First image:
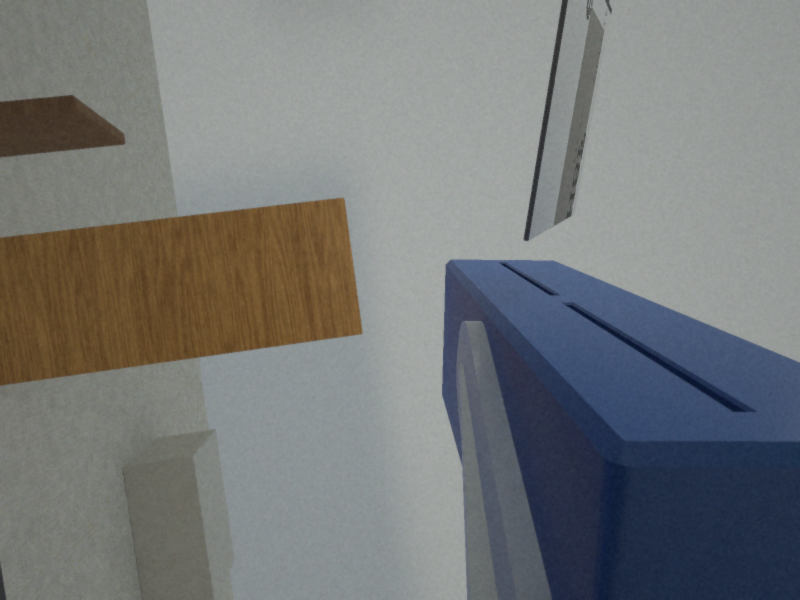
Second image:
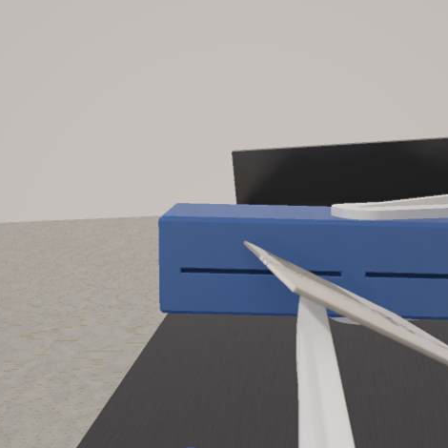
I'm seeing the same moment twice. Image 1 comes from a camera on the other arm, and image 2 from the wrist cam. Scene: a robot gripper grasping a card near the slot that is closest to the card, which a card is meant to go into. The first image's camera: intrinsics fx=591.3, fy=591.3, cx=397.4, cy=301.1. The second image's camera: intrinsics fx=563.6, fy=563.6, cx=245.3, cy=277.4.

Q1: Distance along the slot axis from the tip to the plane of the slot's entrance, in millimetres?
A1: 13.3 mm

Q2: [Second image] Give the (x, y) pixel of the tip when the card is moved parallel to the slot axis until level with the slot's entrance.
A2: [315, 269]

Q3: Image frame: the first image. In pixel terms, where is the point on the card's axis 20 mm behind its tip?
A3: [570, 126]

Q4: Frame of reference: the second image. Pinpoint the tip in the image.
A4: [320, 278]

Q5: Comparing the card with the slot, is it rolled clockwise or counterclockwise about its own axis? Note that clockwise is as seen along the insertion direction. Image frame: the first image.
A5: Clockwise

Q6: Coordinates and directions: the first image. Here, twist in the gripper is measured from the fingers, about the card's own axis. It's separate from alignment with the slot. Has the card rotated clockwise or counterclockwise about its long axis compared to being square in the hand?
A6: Clockwise

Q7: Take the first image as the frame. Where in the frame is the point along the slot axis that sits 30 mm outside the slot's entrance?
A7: [530, 149]

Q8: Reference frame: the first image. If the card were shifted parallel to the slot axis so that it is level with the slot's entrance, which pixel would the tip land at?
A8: [549, 287]

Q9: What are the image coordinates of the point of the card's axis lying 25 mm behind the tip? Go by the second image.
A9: [341, 292]

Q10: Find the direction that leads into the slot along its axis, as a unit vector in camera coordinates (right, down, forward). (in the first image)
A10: [-0.01, 0.98, 0.18]

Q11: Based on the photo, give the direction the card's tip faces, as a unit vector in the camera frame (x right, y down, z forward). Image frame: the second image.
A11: [-0.10, -0.15, 0.98]

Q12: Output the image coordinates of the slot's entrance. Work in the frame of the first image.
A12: [523, 275]

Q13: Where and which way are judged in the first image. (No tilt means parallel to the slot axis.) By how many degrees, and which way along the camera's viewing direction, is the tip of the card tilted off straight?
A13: 4° away from the camera

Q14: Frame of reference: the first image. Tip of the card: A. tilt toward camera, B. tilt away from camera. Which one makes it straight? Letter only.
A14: A

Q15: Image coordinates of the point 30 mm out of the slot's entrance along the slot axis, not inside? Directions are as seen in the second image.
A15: [263, 296]

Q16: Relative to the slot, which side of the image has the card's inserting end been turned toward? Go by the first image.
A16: Left

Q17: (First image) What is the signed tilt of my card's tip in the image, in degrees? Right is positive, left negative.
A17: -6°

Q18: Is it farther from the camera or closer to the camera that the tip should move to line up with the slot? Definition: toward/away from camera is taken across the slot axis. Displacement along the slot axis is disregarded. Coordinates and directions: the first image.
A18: Farther

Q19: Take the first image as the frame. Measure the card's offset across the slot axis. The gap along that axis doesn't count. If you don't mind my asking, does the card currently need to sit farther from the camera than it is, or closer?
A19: farther

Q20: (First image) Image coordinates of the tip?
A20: [553, 225]

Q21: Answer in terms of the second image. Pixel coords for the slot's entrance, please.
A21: [261, 272]

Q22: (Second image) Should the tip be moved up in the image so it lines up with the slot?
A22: No
